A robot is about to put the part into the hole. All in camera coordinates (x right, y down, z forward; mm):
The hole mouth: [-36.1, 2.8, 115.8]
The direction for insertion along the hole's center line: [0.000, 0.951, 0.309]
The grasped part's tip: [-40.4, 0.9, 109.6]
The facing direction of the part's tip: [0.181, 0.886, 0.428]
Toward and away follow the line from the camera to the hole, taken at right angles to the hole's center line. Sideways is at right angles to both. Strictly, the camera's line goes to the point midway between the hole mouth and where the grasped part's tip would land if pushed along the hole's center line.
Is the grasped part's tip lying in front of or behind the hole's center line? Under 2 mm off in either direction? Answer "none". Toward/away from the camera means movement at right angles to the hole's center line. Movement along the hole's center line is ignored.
in front
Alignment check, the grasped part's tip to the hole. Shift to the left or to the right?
right
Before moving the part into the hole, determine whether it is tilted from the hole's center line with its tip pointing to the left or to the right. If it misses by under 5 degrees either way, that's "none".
right
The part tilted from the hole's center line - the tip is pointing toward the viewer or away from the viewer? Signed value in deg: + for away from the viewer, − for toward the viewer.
4
